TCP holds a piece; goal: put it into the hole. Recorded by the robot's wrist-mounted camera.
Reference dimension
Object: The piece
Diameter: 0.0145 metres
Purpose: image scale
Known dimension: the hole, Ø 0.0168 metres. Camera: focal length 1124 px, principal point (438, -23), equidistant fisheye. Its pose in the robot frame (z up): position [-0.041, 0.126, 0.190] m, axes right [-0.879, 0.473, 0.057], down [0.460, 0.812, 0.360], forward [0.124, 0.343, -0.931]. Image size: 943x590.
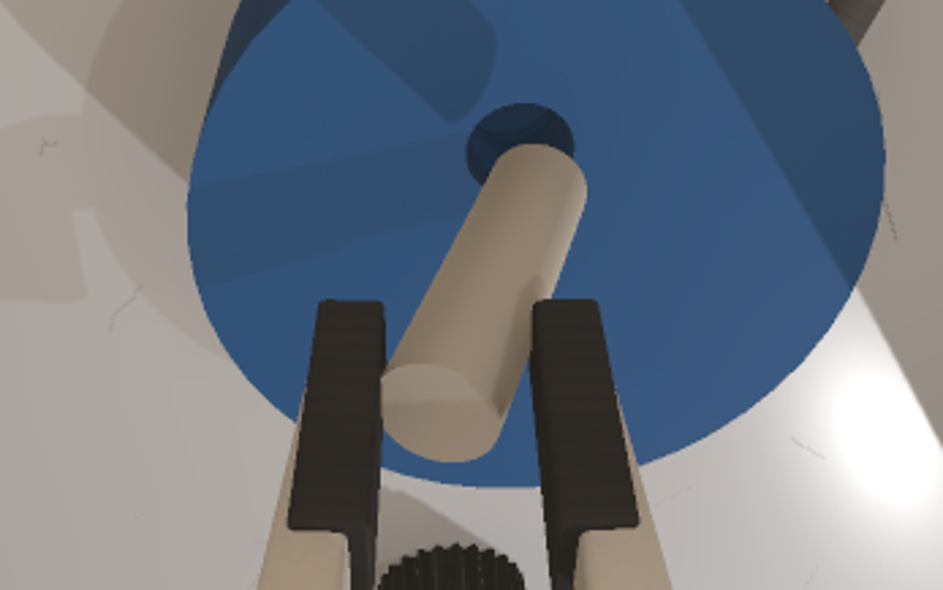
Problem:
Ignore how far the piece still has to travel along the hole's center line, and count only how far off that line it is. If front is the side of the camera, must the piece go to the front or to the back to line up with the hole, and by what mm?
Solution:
To the front, 1.1 mm.
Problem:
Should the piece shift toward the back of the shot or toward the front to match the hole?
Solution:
Toward the front
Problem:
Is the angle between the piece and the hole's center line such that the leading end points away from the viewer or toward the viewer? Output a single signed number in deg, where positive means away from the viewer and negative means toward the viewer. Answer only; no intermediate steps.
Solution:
6
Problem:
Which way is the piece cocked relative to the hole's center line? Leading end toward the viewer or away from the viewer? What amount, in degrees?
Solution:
Away, 6 degrees
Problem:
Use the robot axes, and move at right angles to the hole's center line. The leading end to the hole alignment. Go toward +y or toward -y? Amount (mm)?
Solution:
-y, 1.4 mm
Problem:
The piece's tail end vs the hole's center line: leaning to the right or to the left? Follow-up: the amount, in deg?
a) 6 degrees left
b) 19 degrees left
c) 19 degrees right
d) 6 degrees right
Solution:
b
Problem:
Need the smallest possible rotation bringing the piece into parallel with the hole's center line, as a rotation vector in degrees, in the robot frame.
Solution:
[-10, -17, 0]
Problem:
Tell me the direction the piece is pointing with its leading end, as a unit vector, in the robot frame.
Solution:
[-0.30, 0.18, -0.94]
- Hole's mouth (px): (520, 151)
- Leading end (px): (538, 187)
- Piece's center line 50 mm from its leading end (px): (438, 409)
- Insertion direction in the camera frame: [-0.06, -0.36, 0.93]
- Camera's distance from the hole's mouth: 17.3 cm
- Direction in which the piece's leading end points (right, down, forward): [0.29, -0.33, 0.90]
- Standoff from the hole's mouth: 9.4 mm
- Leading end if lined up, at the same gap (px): (528, 183)
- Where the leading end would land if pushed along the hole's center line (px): (530, 155)
